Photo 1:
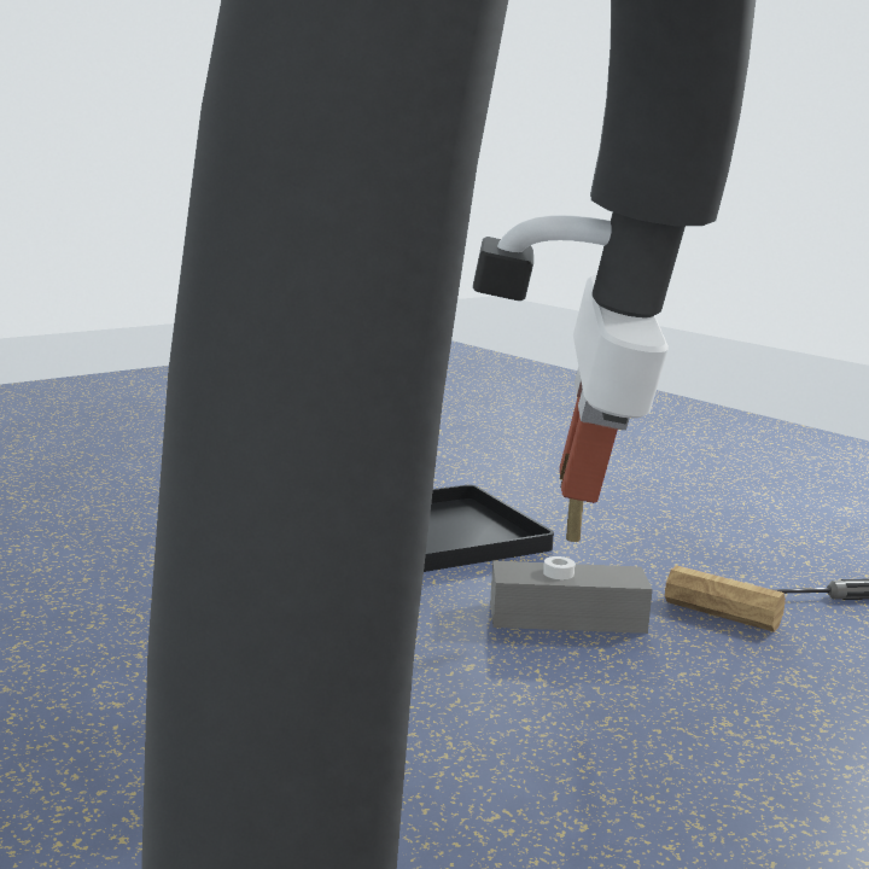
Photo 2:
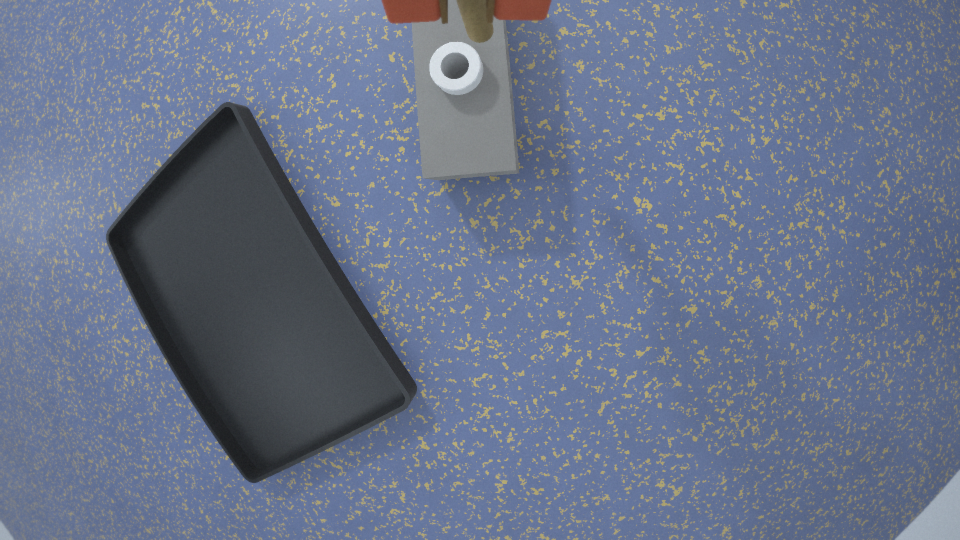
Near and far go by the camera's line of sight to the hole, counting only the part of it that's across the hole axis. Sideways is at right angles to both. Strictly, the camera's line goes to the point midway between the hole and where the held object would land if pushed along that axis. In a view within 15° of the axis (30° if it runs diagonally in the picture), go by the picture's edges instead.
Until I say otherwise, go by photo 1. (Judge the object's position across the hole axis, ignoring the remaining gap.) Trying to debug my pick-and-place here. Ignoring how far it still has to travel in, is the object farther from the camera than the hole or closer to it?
Closer
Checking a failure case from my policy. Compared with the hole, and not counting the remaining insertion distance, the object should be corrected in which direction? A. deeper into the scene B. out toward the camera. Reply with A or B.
A
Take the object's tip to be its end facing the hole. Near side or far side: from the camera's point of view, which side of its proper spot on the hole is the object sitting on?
Near side
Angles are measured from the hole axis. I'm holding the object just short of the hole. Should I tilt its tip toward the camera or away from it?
Toward the camera.
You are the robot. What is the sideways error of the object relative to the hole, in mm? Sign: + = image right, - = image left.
+7.3 mm
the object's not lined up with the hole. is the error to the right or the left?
to the right
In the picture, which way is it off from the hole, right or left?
right
